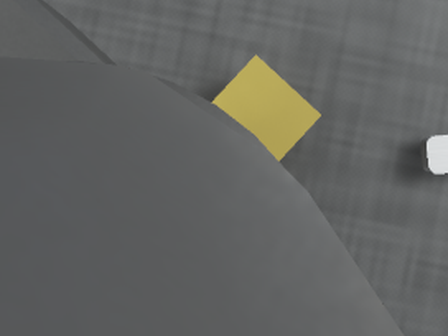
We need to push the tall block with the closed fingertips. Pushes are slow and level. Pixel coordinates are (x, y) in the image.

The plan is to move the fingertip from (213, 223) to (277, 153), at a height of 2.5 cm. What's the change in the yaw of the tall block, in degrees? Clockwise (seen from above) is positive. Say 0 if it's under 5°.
-23
